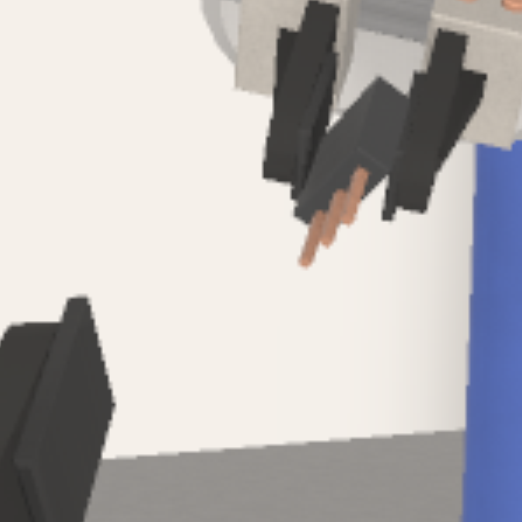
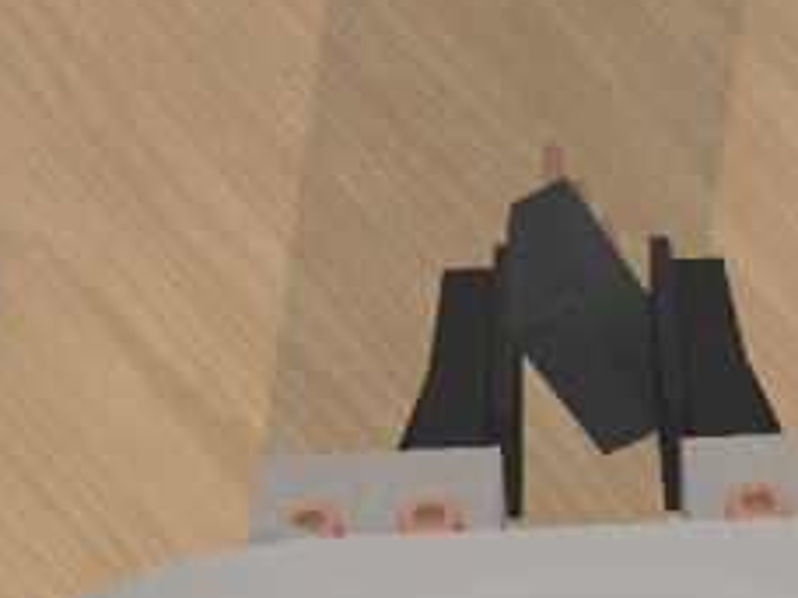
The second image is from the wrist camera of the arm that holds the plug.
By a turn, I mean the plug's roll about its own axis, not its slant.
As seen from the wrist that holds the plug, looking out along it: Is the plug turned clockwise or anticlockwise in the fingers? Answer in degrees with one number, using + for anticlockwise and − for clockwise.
28
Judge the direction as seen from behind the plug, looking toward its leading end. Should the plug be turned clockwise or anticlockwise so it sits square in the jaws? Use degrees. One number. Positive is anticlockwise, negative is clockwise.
-28
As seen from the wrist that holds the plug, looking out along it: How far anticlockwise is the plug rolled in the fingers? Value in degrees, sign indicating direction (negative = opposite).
28
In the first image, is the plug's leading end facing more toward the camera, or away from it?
Toward
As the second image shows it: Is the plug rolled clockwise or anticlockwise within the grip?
Anticlockwise
